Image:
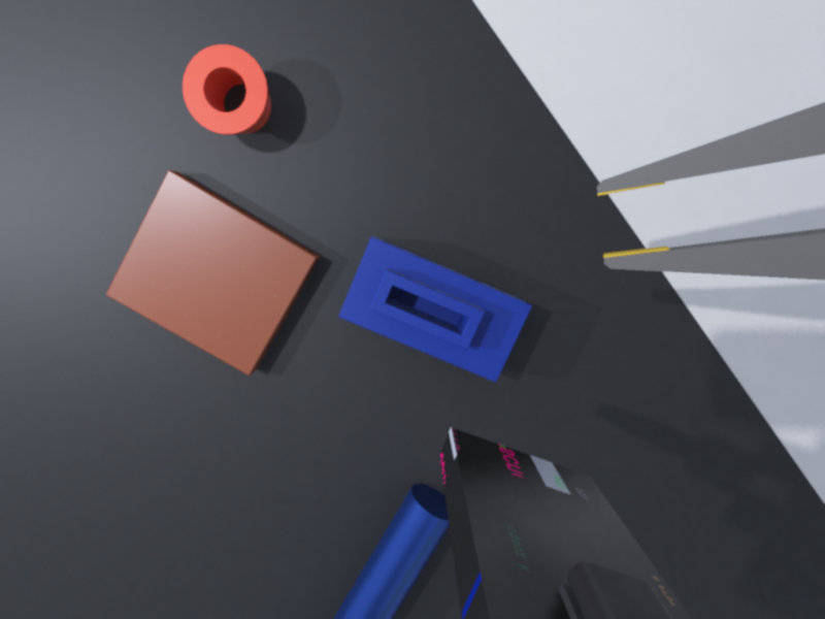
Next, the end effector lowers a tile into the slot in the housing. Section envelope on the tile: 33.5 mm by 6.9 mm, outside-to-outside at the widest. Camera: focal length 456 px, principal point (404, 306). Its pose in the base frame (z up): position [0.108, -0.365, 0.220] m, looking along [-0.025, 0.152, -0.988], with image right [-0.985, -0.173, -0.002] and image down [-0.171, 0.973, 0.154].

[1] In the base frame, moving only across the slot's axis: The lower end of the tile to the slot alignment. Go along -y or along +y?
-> -y
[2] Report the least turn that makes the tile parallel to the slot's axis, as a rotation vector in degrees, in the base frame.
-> [1, 0, 0]
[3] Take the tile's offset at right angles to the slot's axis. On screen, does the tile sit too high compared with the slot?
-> No
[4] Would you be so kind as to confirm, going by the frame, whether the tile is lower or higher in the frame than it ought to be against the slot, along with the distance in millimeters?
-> Lower, 20 mm
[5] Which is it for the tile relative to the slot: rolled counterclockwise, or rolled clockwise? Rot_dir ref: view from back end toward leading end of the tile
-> Counterclockwise
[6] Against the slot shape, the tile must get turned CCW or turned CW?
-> CW
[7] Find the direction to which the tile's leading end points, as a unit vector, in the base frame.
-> [-0.01, -0.02, -1.00]
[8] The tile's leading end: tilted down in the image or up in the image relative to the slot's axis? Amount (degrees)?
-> Up, 1°
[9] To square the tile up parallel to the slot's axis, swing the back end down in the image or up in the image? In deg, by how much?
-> Up, 1°
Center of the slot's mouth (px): (427, 310)
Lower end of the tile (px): (514, 464)
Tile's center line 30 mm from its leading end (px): (556, 561)
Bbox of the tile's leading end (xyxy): [439, 426, 589, 501]
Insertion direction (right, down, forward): [0.00, -0.15, 0.99]
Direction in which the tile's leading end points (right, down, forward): [0.01, -0.17, 0.98]
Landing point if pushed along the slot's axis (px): (464, 358)
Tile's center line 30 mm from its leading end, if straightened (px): (559, 557)
